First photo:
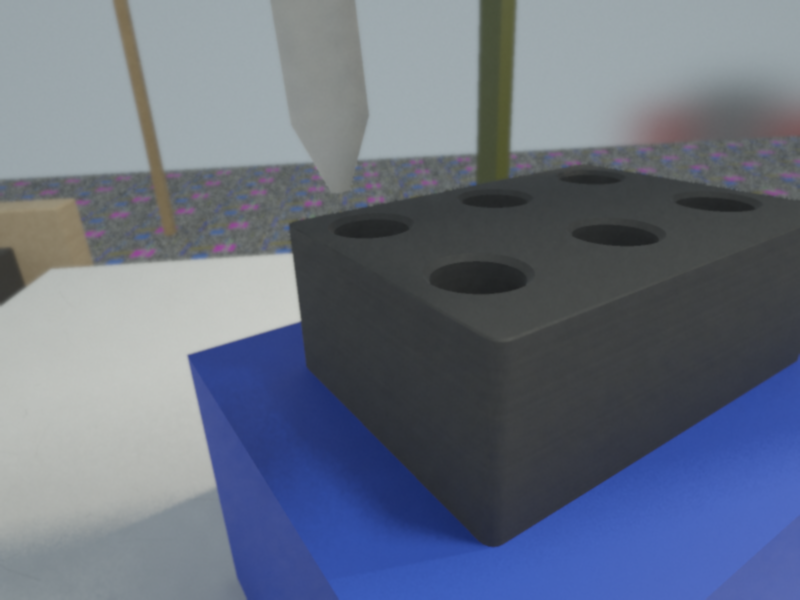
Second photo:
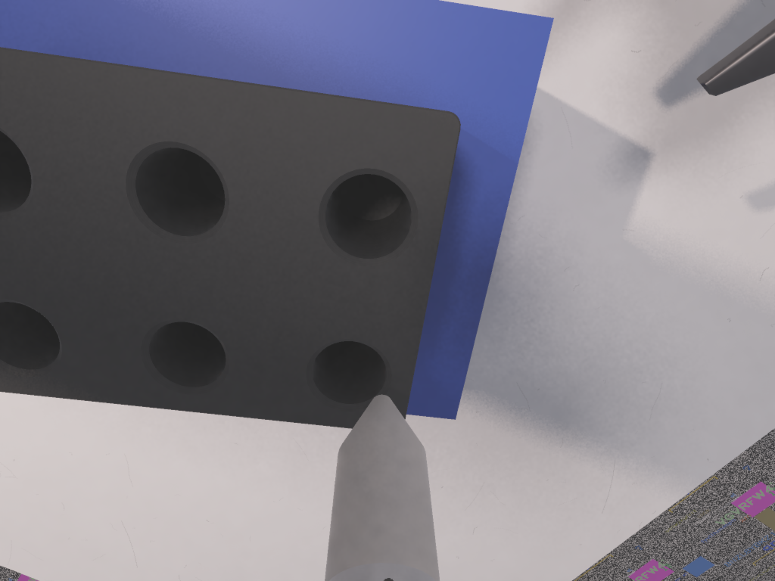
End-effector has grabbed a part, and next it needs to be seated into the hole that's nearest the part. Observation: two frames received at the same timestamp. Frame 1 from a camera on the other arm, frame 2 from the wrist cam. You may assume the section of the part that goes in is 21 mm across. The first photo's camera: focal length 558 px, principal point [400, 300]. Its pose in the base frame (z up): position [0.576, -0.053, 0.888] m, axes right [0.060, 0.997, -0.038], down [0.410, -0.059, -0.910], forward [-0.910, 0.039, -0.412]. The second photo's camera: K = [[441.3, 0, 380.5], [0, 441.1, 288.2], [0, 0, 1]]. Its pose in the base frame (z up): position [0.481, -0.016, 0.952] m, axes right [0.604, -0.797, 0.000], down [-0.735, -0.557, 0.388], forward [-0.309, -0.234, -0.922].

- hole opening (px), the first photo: [371, 224]

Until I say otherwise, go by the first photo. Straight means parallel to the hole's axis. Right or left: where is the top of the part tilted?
left

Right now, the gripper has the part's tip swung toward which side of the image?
Right
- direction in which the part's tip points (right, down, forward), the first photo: [0.11, 0.94, 0.33]
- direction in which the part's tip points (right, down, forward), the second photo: [0.00, -0.49, 0.87]

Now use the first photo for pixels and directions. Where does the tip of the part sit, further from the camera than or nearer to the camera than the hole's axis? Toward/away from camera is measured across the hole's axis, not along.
nearer

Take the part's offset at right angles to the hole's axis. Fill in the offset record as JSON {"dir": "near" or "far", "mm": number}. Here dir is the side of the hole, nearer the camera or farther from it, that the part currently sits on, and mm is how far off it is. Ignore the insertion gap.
{"dir": "near", "mm": 5.5}
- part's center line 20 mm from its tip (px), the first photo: [329, 115]
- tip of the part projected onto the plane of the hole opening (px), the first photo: [343, 232]
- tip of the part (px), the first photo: [340, 191]

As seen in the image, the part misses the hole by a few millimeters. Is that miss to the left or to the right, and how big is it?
To the left, 8.1 mm

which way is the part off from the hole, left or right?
left
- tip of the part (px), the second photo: [381, 401]
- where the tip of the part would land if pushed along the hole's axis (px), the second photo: [381, 377]

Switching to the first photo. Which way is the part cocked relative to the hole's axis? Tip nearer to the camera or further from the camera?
nearer
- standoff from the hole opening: 11.9 mm
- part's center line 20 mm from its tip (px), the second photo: [382, 462]
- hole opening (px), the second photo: [349, 376]
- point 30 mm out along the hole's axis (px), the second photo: [340, 448]
